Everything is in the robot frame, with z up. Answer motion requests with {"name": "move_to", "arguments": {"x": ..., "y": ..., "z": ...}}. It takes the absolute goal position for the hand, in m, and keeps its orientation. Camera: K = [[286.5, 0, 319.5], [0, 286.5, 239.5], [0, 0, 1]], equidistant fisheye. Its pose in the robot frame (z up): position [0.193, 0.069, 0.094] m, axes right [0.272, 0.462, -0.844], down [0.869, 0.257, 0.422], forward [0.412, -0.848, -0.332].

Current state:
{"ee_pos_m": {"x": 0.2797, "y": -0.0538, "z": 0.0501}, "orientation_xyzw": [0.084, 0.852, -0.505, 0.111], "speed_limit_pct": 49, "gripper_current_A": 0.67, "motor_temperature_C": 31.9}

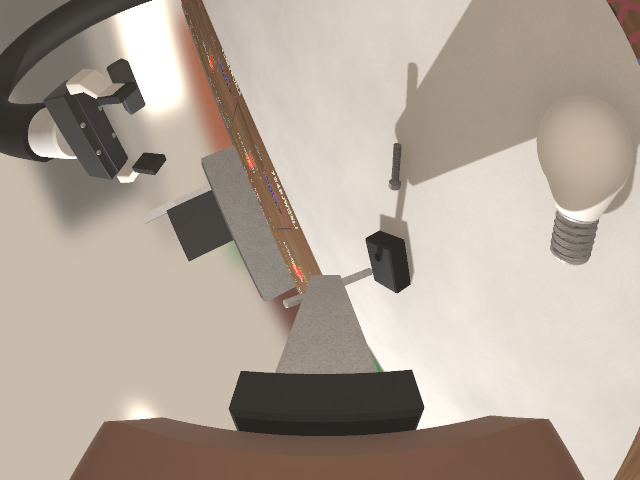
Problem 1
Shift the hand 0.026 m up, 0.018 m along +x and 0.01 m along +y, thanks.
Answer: {"name": "move_to", "arguments": {"x": 0.2977, "y": -0.0438, "z": 0.0761}}
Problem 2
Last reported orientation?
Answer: [0.084, 0.852, -0.505, 0.111]
